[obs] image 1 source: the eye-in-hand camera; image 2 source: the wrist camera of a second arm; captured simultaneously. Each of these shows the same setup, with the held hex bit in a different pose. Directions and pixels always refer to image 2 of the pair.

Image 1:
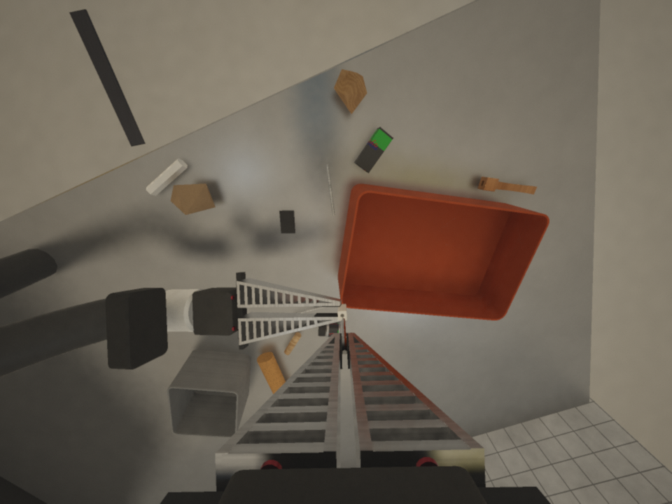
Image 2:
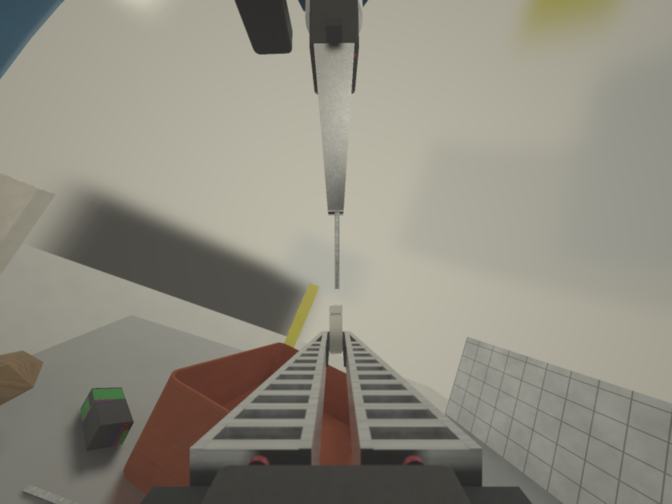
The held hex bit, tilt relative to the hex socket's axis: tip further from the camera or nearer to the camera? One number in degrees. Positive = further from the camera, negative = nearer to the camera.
0
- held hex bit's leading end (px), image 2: [337, 289]

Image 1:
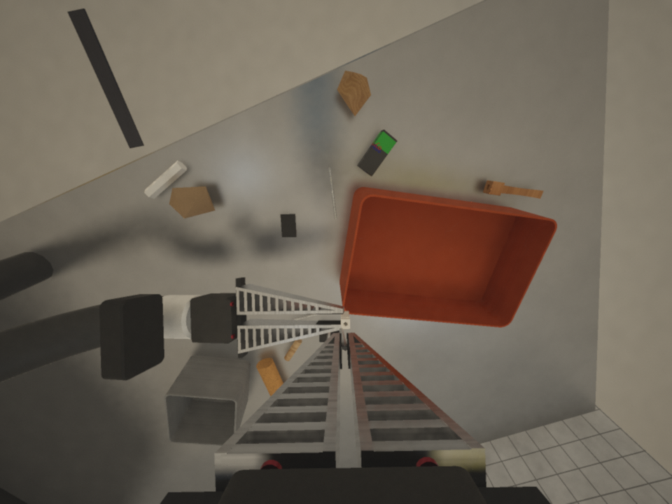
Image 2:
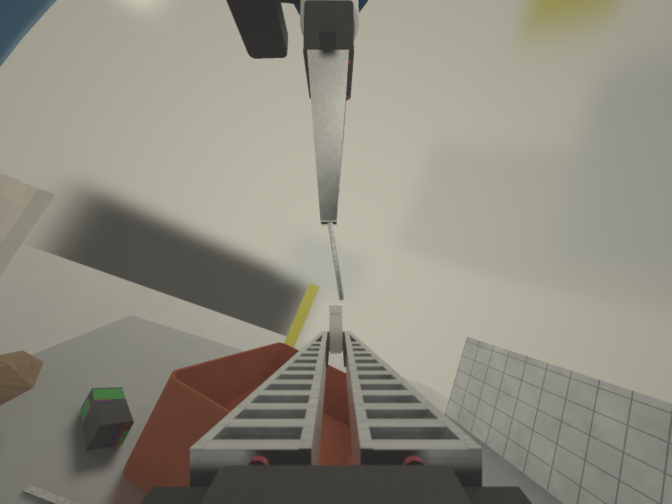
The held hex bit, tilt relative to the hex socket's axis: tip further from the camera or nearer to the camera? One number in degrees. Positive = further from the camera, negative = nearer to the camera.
-2
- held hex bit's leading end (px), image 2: [341, 300]

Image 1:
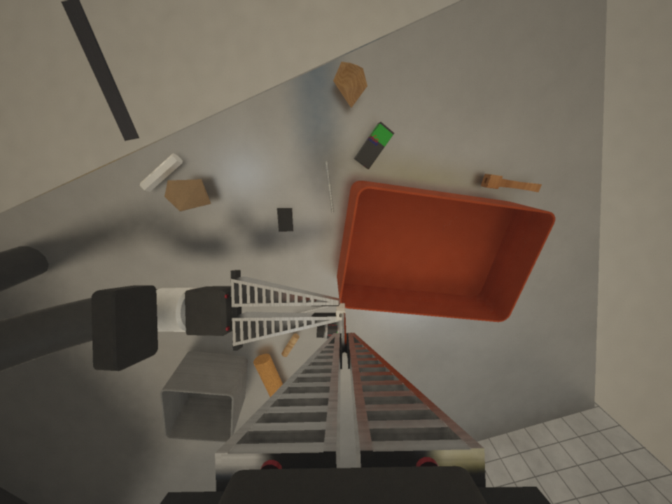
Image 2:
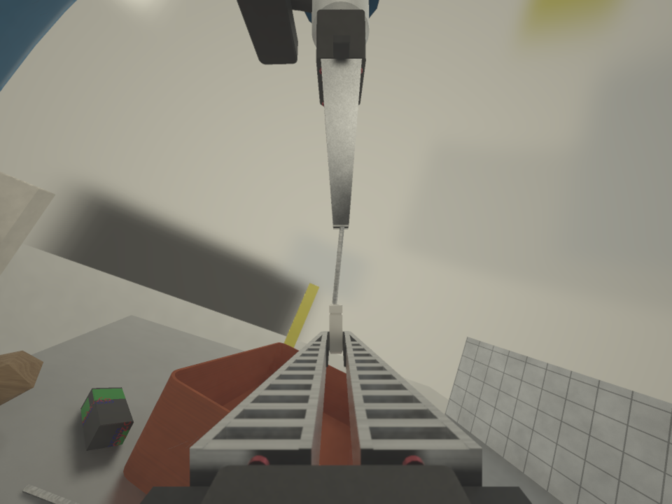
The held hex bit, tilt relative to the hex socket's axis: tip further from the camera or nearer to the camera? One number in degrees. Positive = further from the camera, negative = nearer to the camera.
0
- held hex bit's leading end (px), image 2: [334, 303]

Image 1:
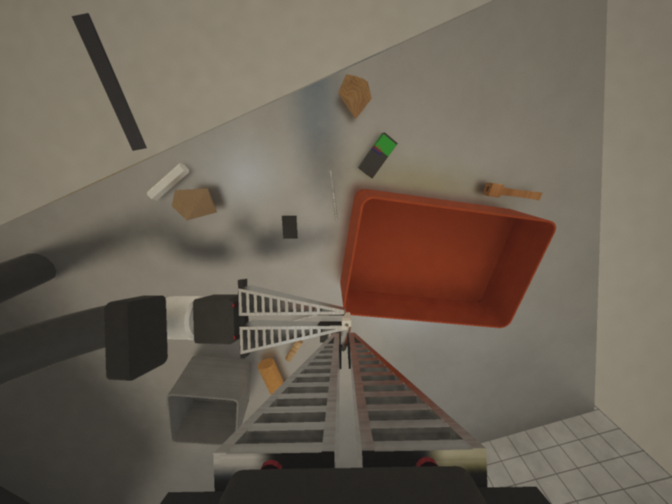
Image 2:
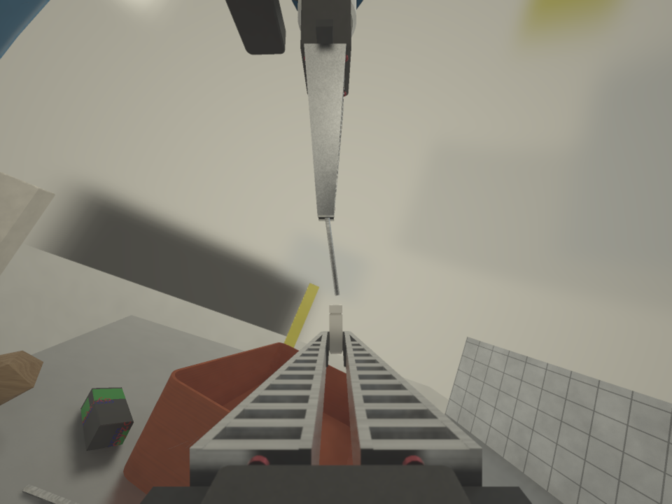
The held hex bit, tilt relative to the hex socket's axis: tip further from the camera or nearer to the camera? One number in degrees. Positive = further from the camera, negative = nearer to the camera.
5
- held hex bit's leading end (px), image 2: [337, 295]
